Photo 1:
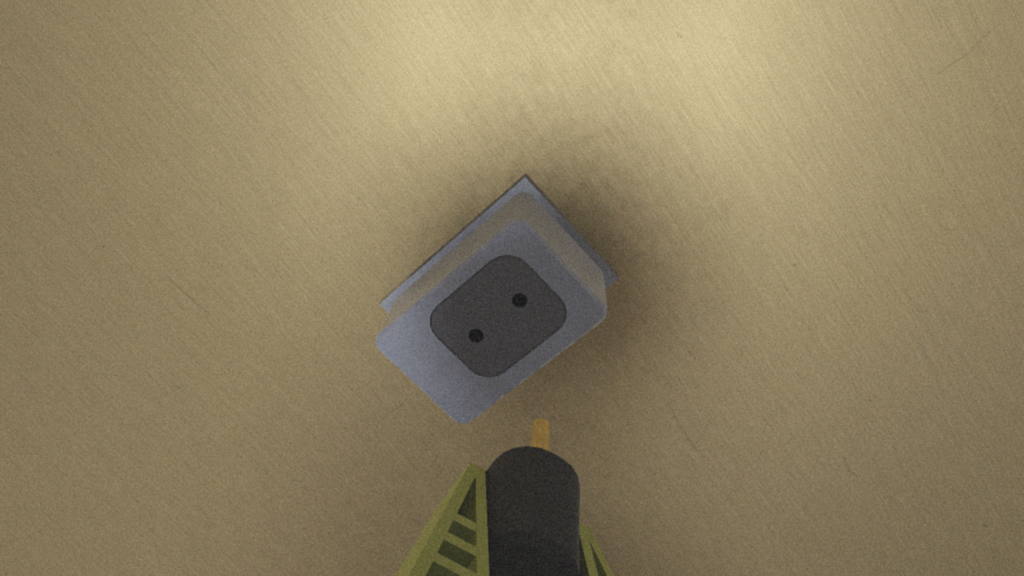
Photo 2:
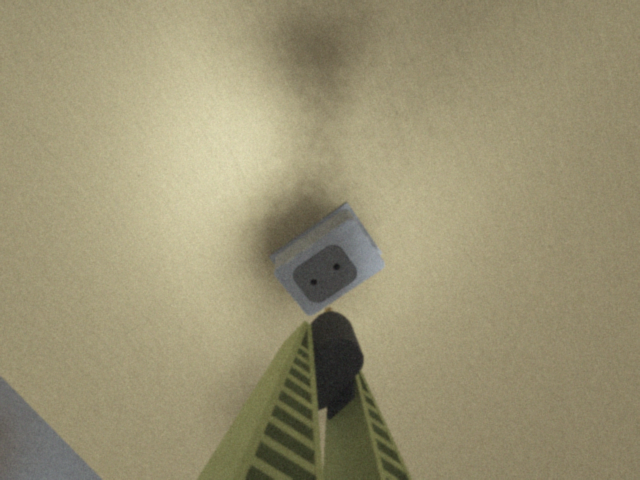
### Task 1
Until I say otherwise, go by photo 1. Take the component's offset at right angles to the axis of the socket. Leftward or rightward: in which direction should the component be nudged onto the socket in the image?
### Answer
Leftward
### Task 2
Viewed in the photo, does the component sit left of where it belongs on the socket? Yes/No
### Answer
No
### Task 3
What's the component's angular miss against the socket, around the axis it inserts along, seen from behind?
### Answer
15 degrees counterclockwise
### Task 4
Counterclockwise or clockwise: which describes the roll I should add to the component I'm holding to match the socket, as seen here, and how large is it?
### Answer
Clockwise, 15°.
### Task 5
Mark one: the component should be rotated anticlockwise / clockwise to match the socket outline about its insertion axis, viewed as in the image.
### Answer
clockwise
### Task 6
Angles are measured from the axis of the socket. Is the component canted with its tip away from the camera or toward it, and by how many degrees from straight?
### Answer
Tip toward the camera, 3°
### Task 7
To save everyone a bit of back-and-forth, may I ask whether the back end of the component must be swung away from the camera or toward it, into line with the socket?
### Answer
Toward
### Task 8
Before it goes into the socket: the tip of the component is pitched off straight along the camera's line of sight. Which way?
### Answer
Toward the lens
